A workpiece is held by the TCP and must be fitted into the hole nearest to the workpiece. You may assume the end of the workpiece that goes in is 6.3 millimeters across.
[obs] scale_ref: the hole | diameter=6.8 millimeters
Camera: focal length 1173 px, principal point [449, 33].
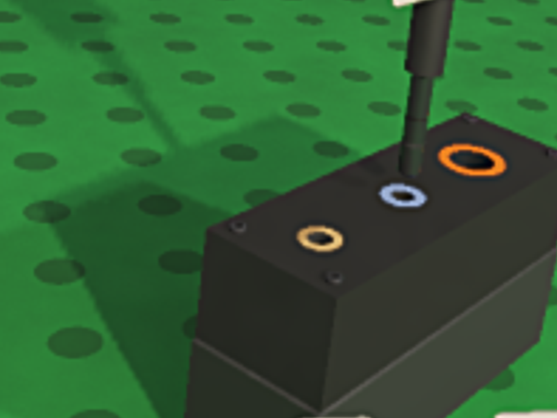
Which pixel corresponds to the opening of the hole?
[402, 195]
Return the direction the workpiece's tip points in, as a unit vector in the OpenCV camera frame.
[-0.14, 0.95, 0.29]
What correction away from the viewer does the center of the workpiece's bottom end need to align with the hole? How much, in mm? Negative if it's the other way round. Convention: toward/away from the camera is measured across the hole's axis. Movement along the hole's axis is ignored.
1.2
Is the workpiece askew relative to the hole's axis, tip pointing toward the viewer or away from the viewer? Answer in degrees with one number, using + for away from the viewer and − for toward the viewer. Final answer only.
-2
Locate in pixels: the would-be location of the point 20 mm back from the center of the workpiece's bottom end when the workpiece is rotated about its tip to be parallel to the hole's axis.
[419, 106]
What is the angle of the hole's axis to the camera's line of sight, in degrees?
63
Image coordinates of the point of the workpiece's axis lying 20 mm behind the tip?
[418, 105]
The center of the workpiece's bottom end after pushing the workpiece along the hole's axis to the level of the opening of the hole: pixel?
[404, 198]
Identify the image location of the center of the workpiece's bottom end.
[408, 173]
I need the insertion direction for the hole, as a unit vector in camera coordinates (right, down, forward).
[-0.16, 0.93, 0.32]
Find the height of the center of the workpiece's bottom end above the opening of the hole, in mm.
7.5
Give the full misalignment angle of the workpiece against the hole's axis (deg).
2
